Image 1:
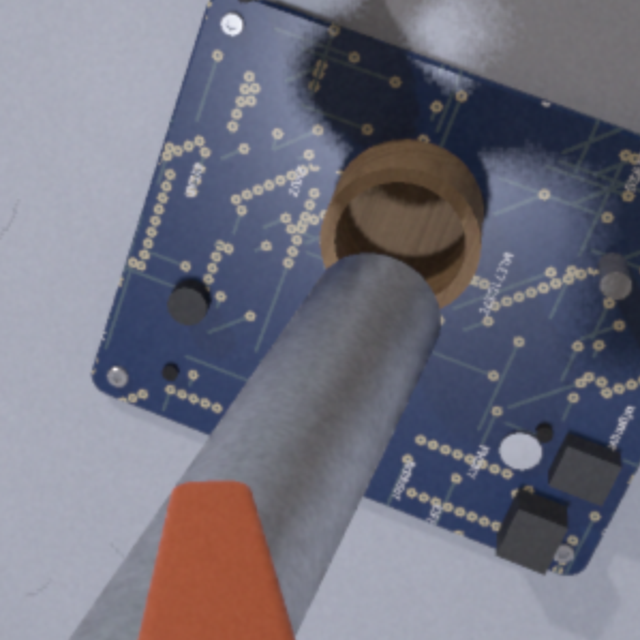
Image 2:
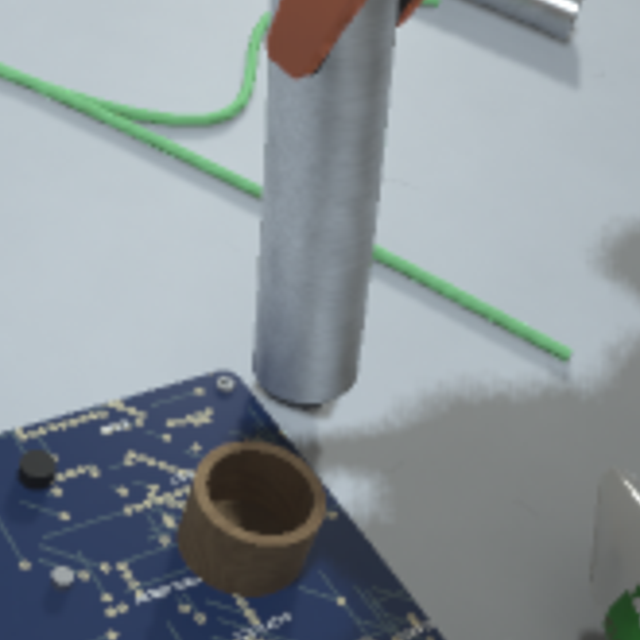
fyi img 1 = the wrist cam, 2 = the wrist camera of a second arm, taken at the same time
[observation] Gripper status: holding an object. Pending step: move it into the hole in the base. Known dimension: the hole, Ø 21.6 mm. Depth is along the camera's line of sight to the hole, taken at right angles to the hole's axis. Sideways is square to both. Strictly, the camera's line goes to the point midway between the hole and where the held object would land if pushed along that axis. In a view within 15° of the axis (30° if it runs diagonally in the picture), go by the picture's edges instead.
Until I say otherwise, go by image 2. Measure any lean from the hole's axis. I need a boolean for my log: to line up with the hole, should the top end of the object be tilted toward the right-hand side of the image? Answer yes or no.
yes
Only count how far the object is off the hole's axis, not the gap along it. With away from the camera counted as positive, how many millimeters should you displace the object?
-1.6 mm
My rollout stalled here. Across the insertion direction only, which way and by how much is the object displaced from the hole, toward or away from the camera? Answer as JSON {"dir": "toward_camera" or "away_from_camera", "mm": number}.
{"dir": "away_from_camera", "mm": 1.6}
